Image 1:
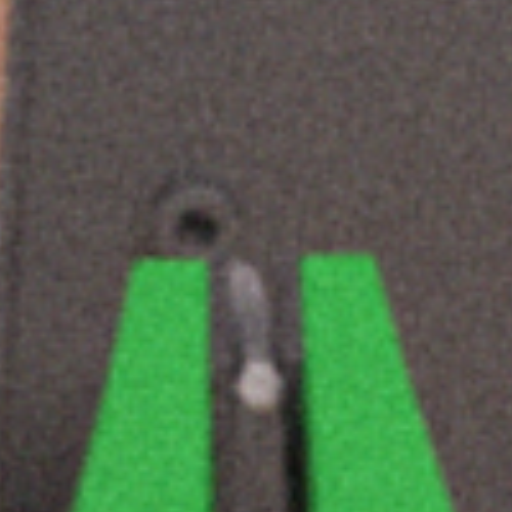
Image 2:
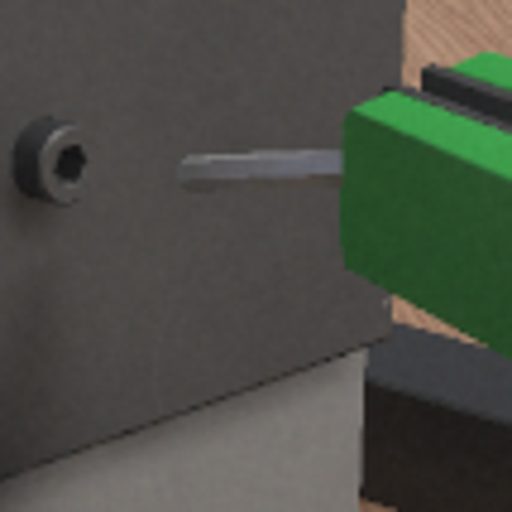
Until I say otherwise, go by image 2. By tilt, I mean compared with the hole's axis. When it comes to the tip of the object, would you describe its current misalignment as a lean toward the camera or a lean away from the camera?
Away

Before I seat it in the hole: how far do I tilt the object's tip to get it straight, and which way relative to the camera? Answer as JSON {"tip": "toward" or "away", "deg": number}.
{"tip": "toward", "deg": 6}

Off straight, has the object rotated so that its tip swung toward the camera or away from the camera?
Away from the camera

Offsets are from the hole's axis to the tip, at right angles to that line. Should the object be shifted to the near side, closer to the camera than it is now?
Yes

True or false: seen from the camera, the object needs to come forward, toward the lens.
True

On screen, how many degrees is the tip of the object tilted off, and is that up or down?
13°, down

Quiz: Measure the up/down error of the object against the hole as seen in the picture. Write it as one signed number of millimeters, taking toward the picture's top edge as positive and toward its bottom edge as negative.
+2.3 mm

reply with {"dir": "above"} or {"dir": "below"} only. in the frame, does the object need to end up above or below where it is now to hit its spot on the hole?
{"dir": "below"}

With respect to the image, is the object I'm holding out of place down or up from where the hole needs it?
up
